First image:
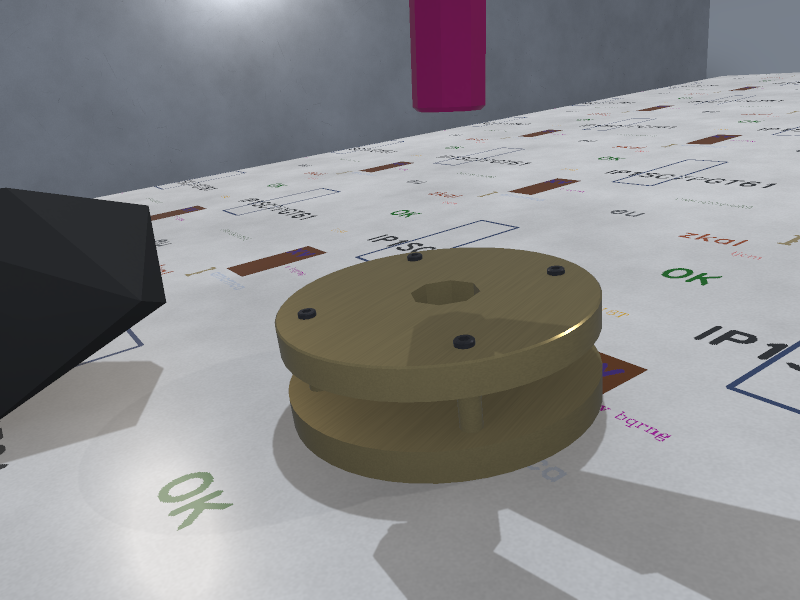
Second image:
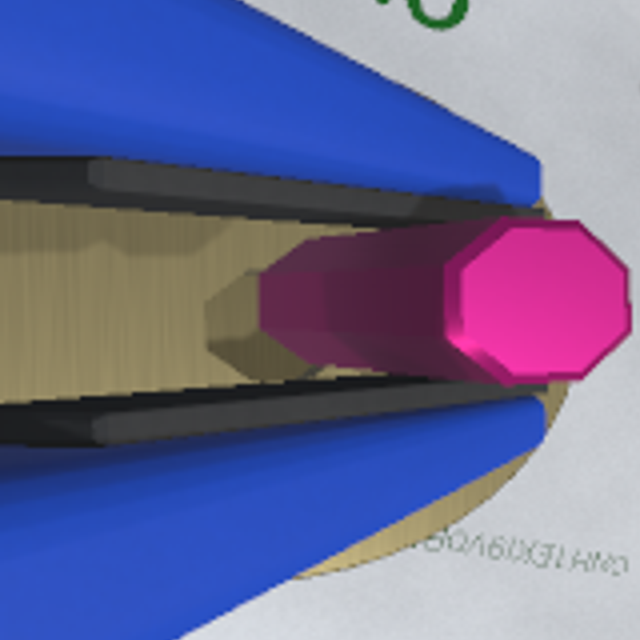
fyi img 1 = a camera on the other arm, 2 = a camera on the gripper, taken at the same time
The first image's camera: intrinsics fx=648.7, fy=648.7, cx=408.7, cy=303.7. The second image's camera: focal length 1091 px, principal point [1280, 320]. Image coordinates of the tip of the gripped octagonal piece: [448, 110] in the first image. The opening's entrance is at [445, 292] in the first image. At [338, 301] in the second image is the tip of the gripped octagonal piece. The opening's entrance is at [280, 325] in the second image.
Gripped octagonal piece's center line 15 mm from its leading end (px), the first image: [447, 35]
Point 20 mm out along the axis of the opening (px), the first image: [437, 211]
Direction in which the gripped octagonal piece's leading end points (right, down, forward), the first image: [0.04, 0.95, 0.32]
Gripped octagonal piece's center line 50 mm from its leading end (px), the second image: [509, 301]
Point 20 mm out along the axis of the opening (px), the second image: [330, 316]
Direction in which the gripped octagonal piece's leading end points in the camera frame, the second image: [-0.82, -0.01, 0.58]
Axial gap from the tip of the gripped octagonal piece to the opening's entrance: 42.5 mm
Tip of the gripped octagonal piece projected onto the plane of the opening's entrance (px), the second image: [227, 323]
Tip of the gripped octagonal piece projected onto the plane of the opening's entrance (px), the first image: [464, 295]
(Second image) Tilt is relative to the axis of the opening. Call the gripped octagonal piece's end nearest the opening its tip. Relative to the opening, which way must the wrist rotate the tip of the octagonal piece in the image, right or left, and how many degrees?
Left, 2 degrees
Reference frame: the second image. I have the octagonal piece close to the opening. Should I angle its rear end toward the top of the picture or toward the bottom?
Top
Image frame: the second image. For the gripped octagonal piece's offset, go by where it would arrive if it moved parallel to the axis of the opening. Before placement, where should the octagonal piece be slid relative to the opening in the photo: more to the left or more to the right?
It should be slid more to the right.
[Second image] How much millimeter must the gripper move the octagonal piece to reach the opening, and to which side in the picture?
5.6 mm to the right
